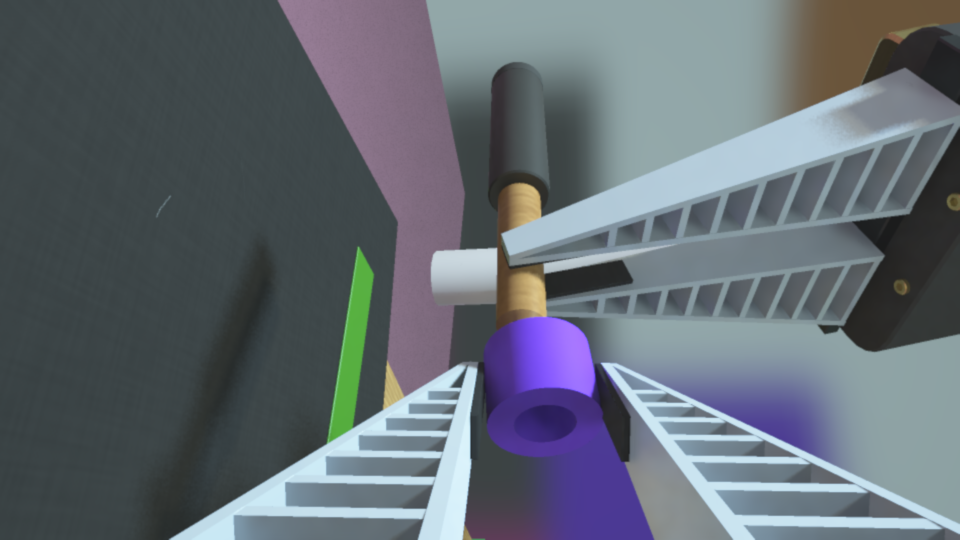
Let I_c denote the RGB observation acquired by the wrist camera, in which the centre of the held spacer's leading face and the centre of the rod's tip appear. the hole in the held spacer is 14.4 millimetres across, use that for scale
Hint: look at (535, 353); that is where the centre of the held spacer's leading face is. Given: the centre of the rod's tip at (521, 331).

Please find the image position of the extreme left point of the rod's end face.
(503, 332)
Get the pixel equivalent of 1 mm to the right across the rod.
3.8
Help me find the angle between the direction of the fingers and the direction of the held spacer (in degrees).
35
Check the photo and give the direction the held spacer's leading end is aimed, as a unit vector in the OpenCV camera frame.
[-0.03, -0.66, 0.75]
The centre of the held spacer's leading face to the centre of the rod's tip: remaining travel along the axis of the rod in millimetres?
9 mm
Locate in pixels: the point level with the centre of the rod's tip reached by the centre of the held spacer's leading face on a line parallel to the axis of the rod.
(534, 326)
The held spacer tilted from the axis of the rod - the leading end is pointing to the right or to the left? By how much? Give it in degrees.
4 deg left
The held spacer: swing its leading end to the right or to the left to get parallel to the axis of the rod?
Right
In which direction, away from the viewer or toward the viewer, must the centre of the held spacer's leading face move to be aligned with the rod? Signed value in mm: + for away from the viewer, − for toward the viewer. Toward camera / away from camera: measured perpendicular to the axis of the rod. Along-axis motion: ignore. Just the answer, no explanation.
2
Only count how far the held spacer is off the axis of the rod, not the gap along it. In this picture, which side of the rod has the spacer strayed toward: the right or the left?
It has strayed toward the right.
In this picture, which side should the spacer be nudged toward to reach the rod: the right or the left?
It should be nudged toward the left.
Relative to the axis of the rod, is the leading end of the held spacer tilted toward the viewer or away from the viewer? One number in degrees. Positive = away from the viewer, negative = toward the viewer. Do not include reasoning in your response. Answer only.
4
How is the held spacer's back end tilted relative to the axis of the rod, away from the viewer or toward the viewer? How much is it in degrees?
4 deg toward
